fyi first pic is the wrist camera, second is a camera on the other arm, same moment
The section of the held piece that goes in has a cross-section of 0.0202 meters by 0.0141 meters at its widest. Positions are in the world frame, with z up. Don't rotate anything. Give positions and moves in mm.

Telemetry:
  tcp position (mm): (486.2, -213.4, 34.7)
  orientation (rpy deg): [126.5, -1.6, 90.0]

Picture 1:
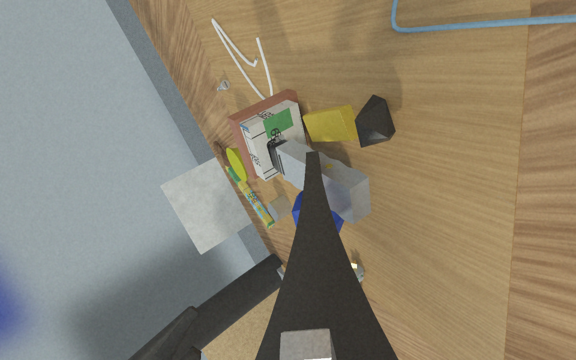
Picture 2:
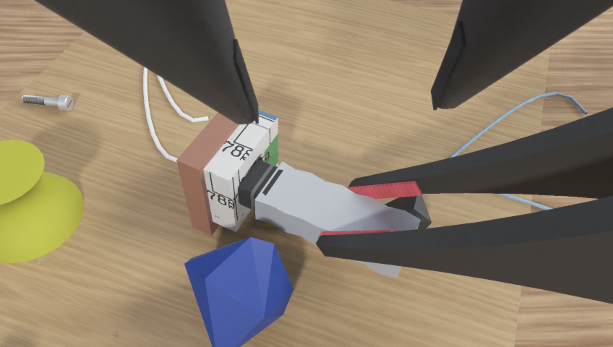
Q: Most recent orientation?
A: [126.5, -1.6, 90.0]
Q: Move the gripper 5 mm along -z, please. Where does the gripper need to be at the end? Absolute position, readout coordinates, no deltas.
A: (486.2, -213.4, 29.7)
